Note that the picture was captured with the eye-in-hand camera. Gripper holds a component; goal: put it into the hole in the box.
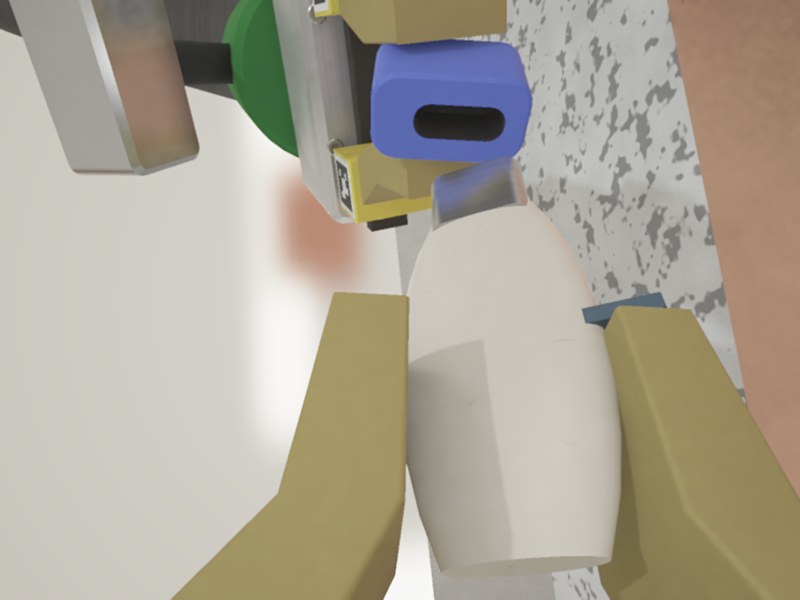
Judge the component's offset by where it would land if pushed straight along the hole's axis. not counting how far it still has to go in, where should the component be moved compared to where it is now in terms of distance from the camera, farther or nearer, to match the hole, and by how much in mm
nearer, 4.1 mm
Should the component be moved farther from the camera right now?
No
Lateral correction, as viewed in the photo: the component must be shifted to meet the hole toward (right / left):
Left
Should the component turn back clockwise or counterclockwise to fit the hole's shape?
clockwise
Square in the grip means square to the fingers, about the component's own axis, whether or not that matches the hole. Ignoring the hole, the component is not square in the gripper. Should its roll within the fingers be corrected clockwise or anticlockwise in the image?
Clockwise
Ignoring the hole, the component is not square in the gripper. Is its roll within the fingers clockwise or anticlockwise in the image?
Anticlockwise
